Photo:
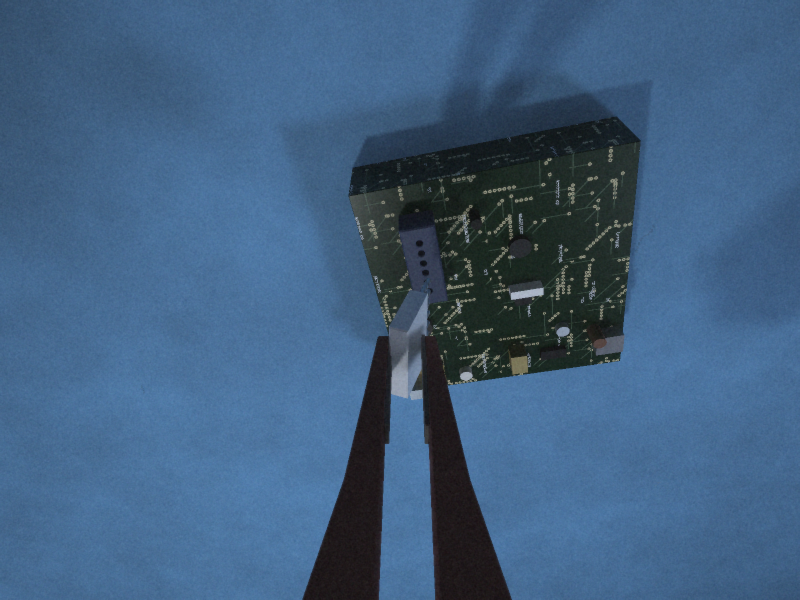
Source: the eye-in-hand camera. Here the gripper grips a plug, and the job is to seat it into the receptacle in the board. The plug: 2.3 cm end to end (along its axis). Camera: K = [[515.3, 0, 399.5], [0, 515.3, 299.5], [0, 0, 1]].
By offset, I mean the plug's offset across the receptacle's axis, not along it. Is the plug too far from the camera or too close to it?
Too close to the camera, by 1.5 mm.
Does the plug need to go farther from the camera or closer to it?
Farther from the camera, by 1.5 mm.
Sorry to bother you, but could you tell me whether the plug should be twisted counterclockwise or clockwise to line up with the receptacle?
Counterclockwise
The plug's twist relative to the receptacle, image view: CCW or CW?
CW
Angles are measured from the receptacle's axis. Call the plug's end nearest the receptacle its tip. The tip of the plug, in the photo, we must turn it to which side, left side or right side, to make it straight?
left
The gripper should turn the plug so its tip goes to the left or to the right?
So the tip goes to the left.
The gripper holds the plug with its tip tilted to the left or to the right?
The tip is tilted to the right.
